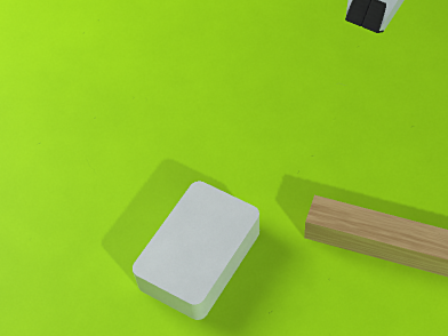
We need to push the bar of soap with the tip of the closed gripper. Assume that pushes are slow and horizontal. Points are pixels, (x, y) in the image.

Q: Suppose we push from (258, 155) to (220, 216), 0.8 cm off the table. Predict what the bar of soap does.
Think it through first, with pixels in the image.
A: In the image, it goes mostly down.
The center of mass is at (198, 248).
The push's line passes through the center of mass.
Pushing down, through the center of mass, slides it with almost no turn.
Answer: It slides along with almost no turn.
